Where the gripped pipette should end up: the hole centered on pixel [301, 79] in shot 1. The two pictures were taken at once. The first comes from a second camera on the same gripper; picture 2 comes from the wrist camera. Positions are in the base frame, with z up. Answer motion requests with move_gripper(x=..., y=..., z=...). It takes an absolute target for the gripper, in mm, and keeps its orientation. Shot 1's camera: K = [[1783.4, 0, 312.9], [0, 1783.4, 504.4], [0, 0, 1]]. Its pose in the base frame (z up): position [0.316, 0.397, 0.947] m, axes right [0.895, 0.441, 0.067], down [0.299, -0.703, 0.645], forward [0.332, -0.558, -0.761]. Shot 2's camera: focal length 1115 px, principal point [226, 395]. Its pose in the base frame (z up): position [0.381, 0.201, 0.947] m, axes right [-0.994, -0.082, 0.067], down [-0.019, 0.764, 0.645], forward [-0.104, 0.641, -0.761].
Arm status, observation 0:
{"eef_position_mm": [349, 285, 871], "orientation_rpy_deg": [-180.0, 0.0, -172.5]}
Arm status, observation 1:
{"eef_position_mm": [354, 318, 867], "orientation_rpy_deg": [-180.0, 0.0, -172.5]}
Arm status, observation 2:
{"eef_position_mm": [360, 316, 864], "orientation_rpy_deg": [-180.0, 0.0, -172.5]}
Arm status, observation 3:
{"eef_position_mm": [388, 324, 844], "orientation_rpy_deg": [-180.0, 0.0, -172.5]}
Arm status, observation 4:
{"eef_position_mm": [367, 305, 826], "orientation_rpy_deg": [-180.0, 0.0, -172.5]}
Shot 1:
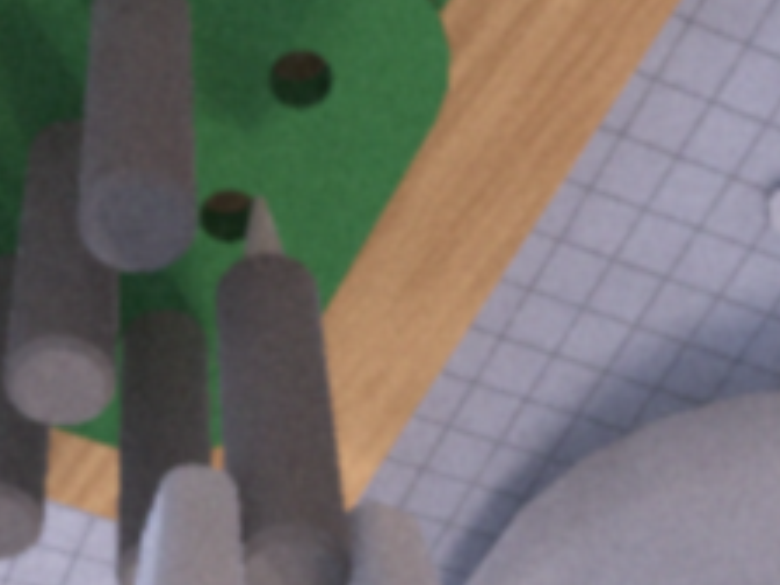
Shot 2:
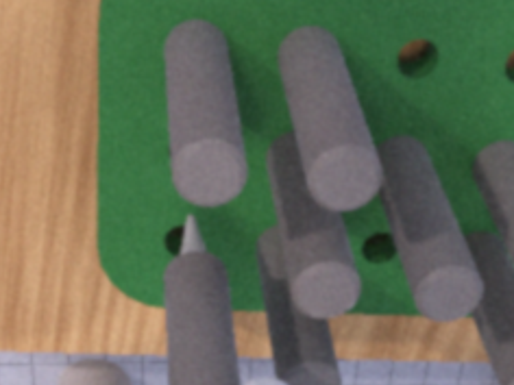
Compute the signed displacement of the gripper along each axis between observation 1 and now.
[13, -13, -41]
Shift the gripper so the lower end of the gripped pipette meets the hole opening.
move_gripper(x=367, y=316, z=816)
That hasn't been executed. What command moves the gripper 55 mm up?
move_gripper(x=367, y=305, z=881)
